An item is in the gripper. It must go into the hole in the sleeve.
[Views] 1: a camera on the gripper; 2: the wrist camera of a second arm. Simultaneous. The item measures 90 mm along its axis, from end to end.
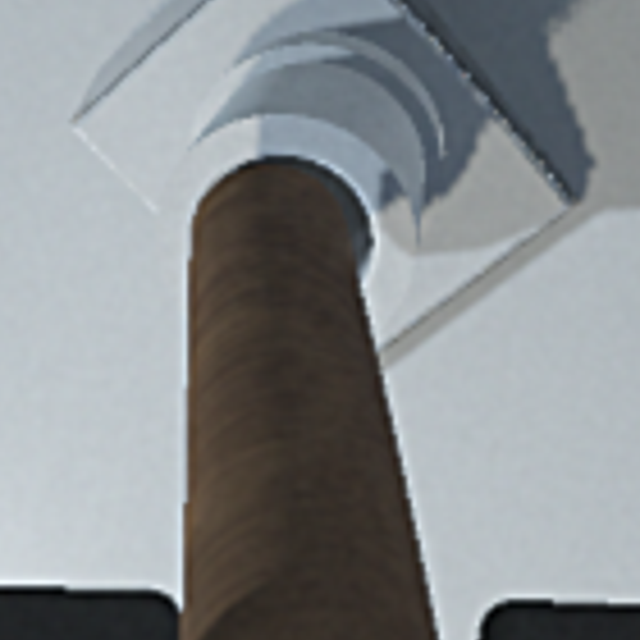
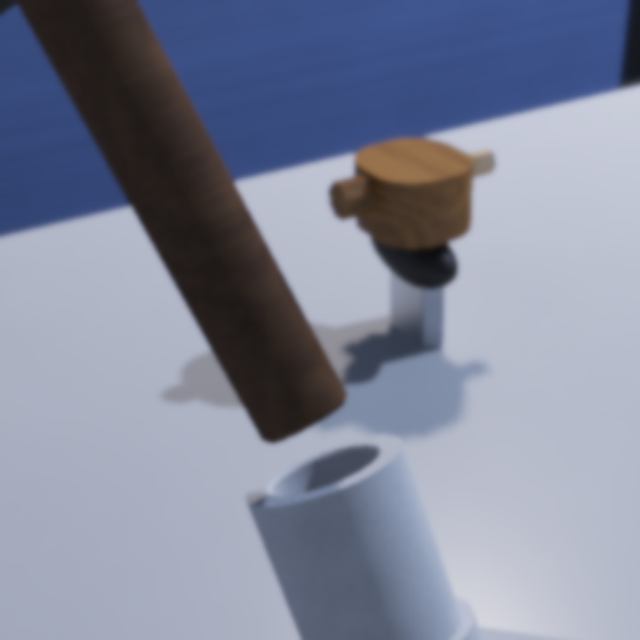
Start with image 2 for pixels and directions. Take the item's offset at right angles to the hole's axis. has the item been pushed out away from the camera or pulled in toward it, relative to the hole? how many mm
pulled in toward the camera, 3 mm
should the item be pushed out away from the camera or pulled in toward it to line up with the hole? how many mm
pushed out away from the camera, 3 mm
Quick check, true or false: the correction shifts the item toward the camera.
False
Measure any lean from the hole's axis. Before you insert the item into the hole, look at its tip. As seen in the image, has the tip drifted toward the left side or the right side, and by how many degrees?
The right side, 9 degrees
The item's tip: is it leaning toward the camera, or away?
toward
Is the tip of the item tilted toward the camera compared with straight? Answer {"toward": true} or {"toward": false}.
{"toward": true}
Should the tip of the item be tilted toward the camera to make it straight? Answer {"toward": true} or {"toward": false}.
{"toward": false}
